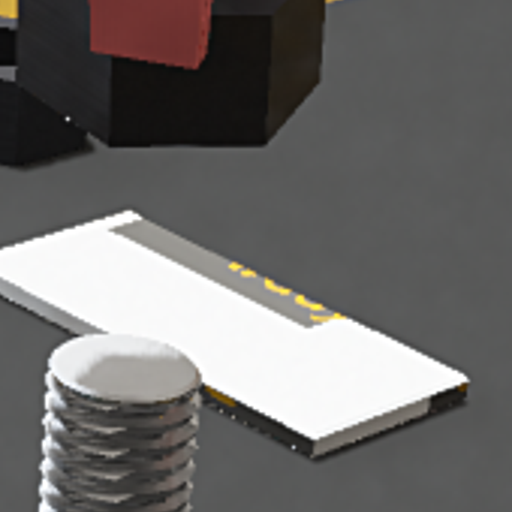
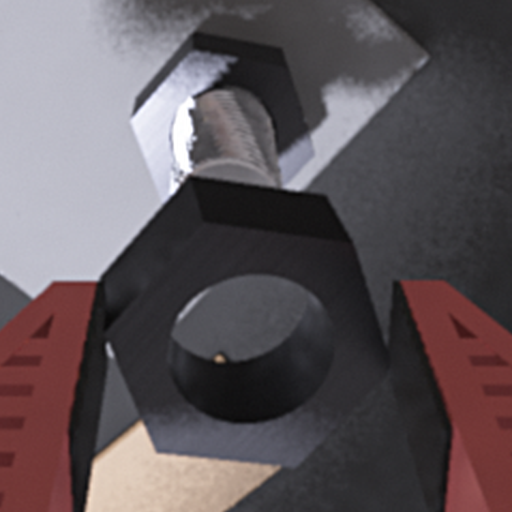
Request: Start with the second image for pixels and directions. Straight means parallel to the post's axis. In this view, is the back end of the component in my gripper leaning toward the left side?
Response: No
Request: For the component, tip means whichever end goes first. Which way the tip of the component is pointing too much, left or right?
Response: It points too much to the left.
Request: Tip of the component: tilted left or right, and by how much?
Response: Left by 6°
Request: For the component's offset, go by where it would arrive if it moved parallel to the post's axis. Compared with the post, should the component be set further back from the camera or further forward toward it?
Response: Further back
